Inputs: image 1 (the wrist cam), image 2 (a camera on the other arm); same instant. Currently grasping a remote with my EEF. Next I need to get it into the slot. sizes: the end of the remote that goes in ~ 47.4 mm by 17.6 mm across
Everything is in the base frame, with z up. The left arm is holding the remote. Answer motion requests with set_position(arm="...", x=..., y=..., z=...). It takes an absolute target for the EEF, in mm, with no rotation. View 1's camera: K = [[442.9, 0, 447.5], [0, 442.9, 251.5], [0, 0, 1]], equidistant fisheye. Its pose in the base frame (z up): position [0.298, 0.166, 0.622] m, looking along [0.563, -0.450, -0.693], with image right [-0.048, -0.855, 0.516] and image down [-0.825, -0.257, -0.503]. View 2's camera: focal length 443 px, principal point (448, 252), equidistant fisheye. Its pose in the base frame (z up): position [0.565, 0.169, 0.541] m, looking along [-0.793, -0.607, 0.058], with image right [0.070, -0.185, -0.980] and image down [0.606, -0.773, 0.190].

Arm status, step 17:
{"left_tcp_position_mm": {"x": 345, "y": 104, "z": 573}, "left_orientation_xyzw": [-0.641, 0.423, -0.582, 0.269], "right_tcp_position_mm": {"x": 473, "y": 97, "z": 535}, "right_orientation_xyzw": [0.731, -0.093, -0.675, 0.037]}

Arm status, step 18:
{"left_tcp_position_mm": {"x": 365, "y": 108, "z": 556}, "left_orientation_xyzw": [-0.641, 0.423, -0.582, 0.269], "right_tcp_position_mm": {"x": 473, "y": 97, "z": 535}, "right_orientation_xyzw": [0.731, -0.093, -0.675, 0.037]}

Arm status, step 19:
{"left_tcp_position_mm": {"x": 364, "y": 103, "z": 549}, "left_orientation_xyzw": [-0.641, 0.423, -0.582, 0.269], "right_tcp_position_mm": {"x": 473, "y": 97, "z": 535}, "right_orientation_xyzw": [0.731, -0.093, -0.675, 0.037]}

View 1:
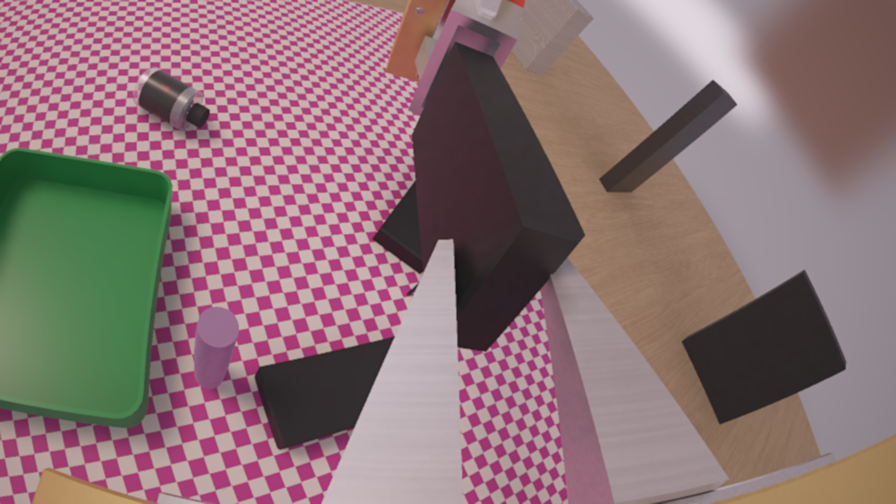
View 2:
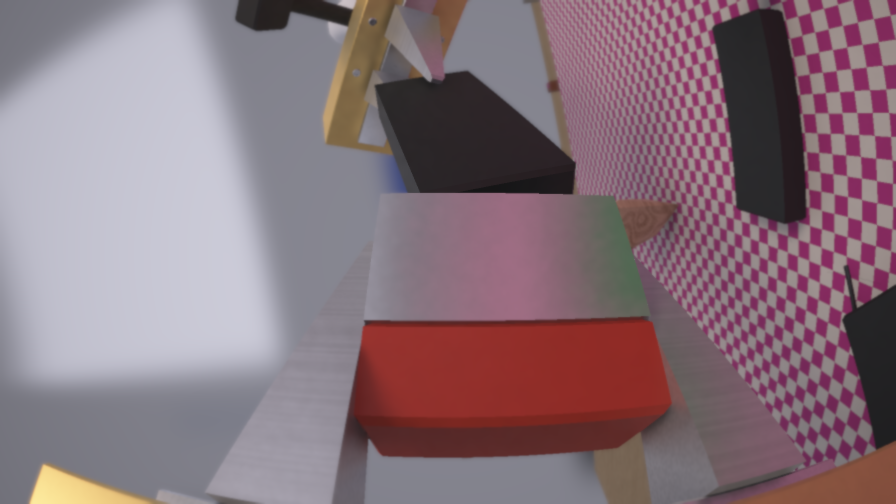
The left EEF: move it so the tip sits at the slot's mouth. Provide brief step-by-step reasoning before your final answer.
Now at {"x": 364, "y": 103, "z": 549}
Move by {"x": 10, "y": -2, "z": 4}
x: 364 + 10 = 374
y: 103 - 2 = 101
z: 549 + 4 = 553
So: set_position(arm="left", x=374, y=101, z=553)
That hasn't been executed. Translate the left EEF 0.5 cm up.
set_position(arm="left", x=364, y=103, z=554)
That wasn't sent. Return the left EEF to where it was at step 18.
set_position(arm="left", x=365, y=108, z=556)
